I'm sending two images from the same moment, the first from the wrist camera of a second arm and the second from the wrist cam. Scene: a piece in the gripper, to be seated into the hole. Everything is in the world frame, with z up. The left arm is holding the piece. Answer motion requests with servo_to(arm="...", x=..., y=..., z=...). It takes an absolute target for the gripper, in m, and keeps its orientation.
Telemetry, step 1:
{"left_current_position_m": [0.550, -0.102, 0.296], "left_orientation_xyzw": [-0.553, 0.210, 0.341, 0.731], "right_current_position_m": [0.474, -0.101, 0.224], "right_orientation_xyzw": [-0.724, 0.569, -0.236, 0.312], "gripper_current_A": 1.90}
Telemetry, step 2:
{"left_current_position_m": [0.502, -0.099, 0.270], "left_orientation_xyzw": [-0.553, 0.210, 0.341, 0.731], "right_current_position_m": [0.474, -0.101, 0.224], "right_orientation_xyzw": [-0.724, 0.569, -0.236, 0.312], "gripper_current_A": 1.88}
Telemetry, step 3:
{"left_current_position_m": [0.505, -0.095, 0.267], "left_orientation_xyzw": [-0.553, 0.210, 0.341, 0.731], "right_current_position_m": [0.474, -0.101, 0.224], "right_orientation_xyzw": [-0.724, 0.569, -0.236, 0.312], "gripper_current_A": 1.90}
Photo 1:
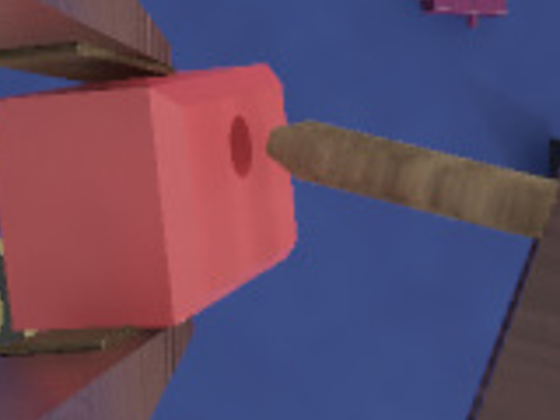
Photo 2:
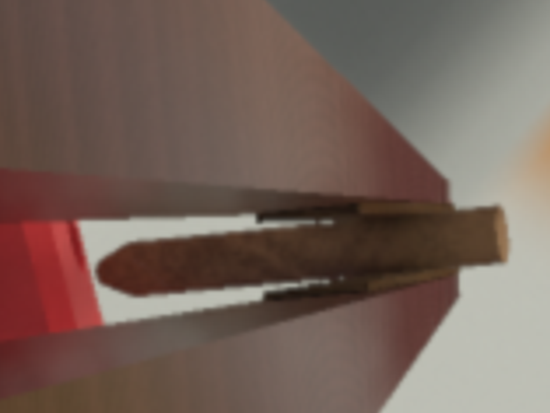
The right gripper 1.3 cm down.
servo_to(arm="right", x=0.474, y=-0.101, z=0.211)
